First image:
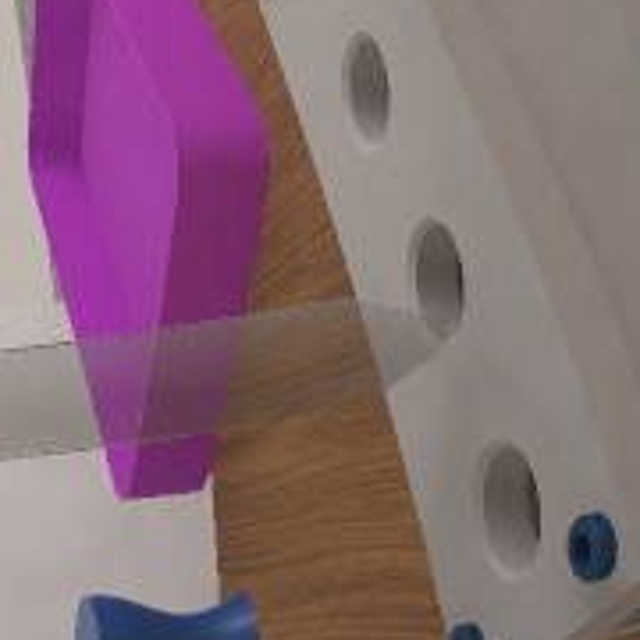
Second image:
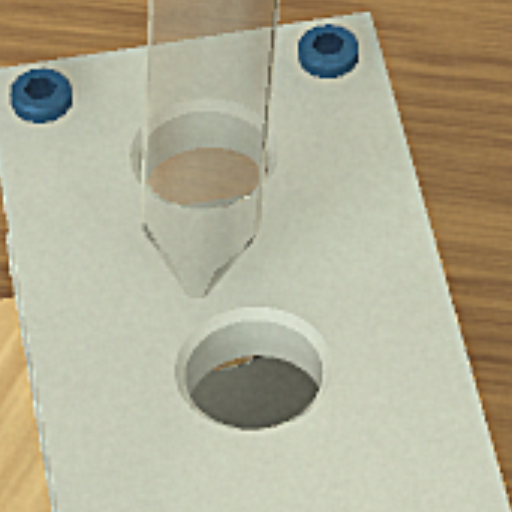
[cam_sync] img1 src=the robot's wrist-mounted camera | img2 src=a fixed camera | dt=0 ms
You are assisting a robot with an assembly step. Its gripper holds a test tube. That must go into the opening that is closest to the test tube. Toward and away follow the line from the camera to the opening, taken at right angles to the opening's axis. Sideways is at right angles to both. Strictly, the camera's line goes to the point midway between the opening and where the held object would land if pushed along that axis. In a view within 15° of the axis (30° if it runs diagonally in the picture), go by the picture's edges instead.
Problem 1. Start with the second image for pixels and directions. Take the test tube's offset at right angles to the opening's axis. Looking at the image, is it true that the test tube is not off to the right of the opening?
Yes
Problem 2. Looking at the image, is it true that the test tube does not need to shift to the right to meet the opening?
No
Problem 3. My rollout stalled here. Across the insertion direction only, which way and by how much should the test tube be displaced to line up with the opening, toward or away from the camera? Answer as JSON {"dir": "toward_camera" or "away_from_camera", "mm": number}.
{"dir": "toward_camera", "mm": 8.1}
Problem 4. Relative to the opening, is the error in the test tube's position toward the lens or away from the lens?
Away from the lens
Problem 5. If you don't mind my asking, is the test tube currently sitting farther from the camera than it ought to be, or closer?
farther
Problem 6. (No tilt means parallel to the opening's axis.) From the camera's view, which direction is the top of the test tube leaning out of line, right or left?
Right
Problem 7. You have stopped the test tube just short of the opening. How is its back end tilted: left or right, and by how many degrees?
Right, 5°
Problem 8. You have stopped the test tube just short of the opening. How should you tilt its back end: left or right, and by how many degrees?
Left, 5°
